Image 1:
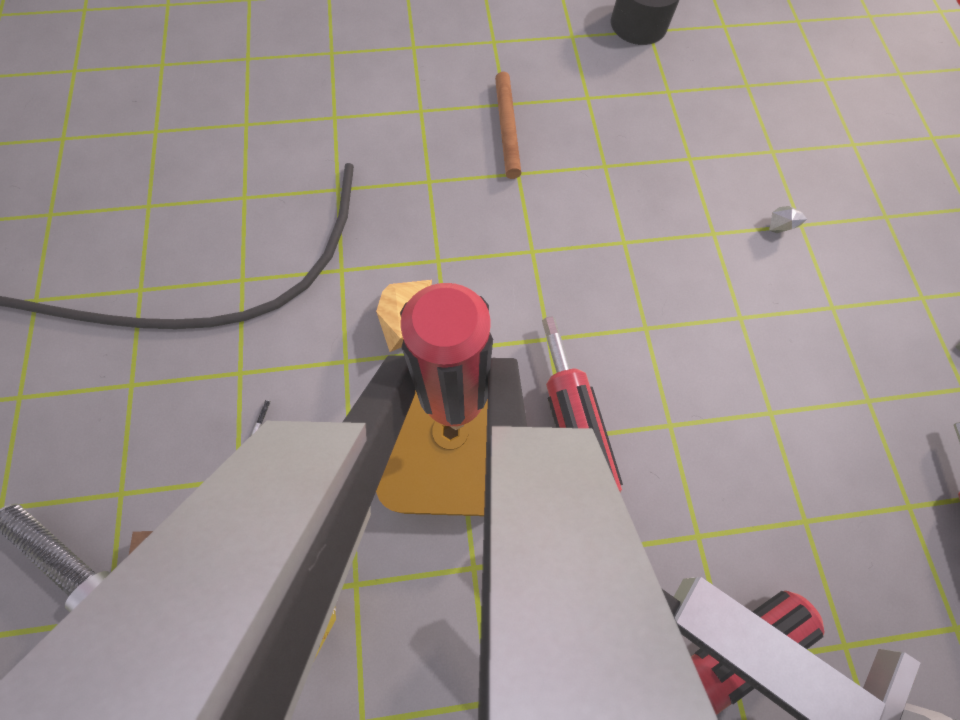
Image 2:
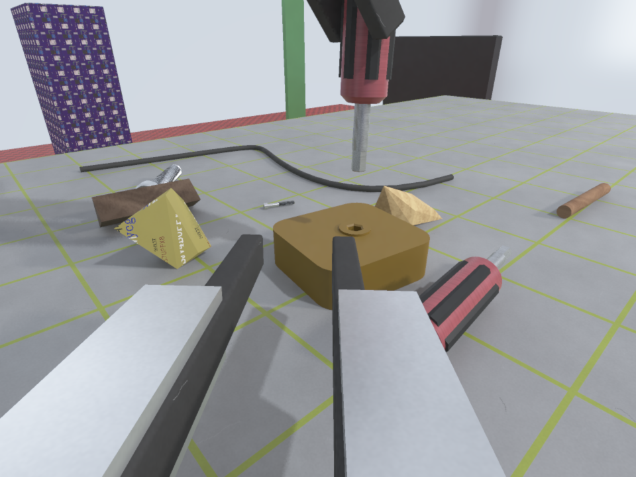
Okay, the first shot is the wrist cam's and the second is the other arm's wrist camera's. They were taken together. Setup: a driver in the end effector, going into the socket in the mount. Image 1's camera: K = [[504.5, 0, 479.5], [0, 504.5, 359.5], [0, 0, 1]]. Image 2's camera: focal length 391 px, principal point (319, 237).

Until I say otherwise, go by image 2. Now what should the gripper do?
Tilt the driver's rear end 2° toward the camera, pivoting on its tip. Move the driver 4 mm away from the camera. Then slide it straight in.

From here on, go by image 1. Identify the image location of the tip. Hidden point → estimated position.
(456, 421)

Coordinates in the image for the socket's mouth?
(450, 430)

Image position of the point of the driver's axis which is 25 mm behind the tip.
(454, 404)

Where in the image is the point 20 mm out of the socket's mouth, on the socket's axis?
(449, 422)

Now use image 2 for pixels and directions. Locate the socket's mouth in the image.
(354, 227)

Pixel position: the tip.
(358, 170)

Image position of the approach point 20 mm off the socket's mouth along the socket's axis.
(356, 191)

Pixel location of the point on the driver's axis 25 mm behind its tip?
(361, 116)

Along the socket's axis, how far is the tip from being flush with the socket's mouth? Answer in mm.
32 mm

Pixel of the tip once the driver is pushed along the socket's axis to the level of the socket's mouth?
(355, 230)

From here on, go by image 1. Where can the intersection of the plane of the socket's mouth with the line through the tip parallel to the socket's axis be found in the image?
(457, 436)

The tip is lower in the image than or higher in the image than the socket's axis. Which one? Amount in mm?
Lower, 2 mm

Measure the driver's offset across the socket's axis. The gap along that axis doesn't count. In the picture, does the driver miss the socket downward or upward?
It misses downward in the picture.

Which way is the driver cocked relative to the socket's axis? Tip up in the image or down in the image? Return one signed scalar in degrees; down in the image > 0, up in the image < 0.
2

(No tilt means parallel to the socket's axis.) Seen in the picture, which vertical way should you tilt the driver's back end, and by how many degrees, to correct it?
Down, 2°
